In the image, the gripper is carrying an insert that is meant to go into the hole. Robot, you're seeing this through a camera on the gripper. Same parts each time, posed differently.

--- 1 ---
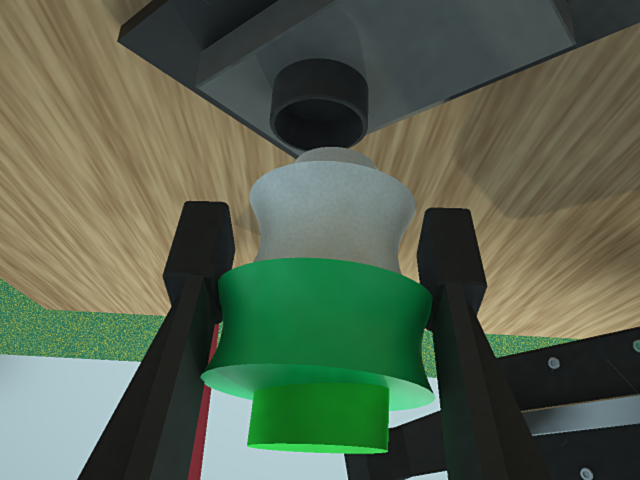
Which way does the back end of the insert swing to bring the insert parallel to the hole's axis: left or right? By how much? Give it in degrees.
2° right
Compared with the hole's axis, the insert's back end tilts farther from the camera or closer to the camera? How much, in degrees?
2° closer
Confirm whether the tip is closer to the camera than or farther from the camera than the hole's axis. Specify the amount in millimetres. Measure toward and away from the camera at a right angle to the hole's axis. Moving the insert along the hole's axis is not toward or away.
0.6 mm farther
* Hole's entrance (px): (318, 127)
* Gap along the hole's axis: 12.4 mm

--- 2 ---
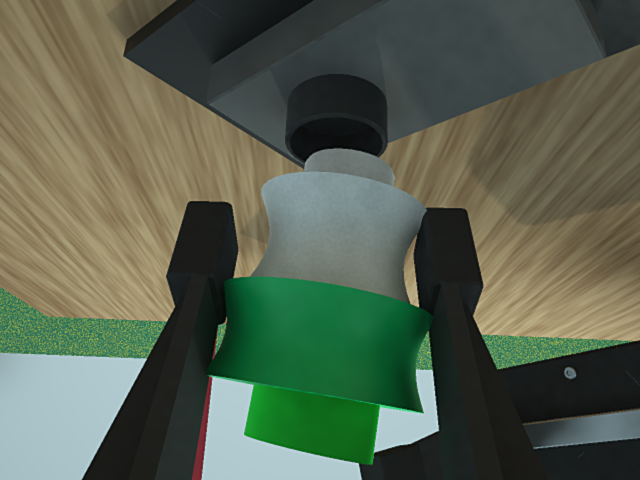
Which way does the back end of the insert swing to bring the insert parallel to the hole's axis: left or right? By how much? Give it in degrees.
8° right
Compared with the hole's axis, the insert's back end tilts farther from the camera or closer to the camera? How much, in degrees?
6° farther
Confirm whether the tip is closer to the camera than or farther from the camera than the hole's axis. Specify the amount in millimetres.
1.4 mm farther
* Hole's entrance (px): (336, 144)
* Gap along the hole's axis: 5.8 mm

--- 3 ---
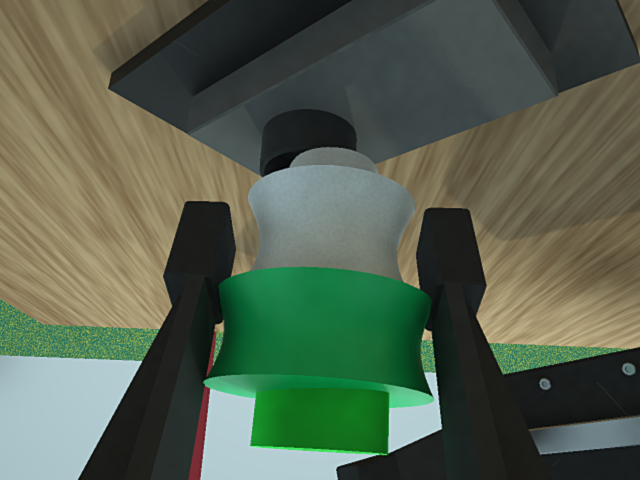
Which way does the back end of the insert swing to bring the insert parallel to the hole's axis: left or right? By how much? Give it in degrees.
2° right
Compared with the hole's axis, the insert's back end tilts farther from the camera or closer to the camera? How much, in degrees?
1° farther
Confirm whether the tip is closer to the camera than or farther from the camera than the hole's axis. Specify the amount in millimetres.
7.1 mm closer
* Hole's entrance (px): (307, 174)
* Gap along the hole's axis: 2.6 mm

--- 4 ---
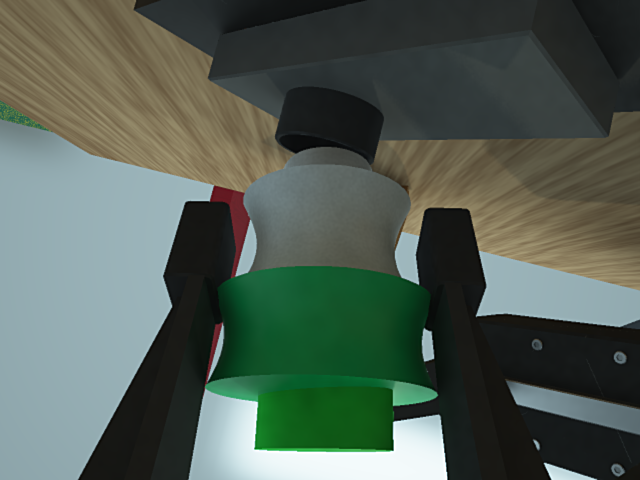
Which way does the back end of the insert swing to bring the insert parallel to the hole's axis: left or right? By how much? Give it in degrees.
11° left
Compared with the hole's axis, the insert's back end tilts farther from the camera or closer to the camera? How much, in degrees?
18° closer
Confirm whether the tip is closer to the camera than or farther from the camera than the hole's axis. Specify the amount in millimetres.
0.2 mm closer
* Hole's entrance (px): (323, 151)
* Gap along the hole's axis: 4.3 mm

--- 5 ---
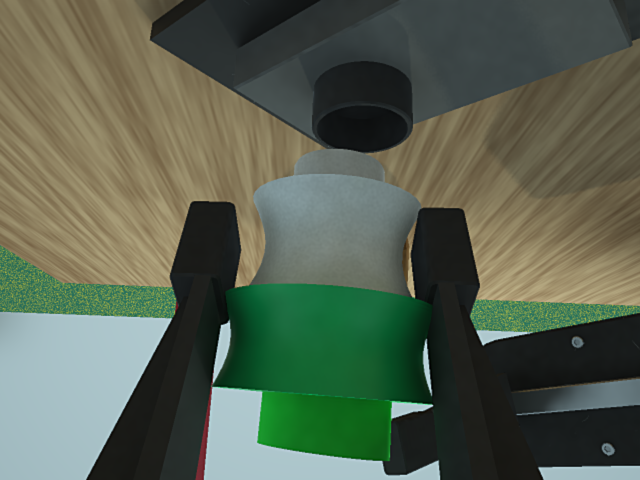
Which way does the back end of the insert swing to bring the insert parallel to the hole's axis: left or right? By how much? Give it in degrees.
3° right
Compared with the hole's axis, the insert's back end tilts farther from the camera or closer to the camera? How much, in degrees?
2° farther
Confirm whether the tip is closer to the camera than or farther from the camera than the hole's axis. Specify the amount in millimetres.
0.9 mm closer
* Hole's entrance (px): (362, 130)
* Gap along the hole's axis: 10.8 mm

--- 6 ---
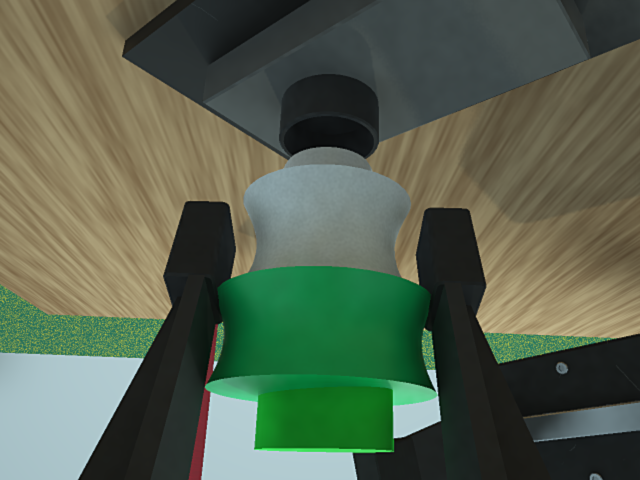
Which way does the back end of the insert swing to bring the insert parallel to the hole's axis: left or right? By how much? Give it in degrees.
0°
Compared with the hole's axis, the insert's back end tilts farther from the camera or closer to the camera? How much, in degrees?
0°
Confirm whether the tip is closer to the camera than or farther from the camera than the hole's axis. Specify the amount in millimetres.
0.0 mm
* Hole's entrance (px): (328, 143)
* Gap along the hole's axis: 7.8 mm

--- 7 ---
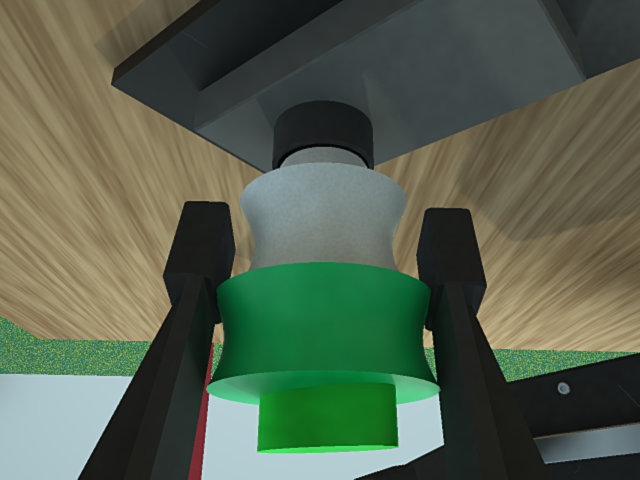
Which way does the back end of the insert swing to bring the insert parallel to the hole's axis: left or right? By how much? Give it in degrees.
1° left
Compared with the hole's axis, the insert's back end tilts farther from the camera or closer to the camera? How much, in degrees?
0°
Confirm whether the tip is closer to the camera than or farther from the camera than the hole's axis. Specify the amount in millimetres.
0.0 mm
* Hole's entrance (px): (322, 169)
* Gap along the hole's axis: 0.2 mm

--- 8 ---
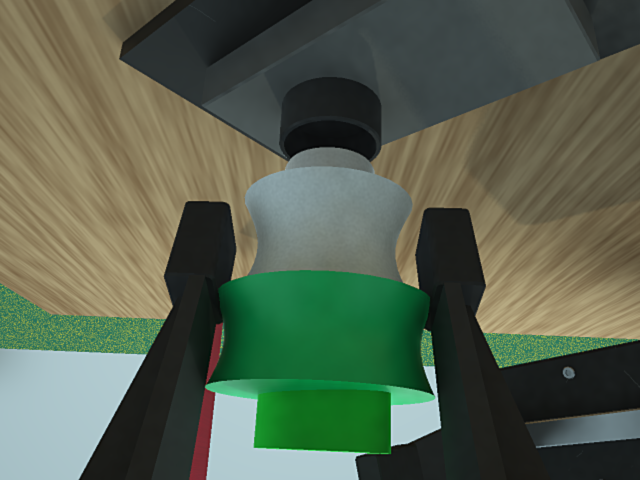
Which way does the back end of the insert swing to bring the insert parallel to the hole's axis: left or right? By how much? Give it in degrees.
1° right
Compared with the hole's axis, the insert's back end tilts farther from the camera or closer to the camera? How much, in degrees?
1° farther
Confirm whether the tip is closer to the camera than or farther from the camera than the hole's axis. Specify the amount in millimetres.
2.0 mm farther
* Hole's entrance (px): (330, 147)
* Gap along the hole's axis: 5.1 mm
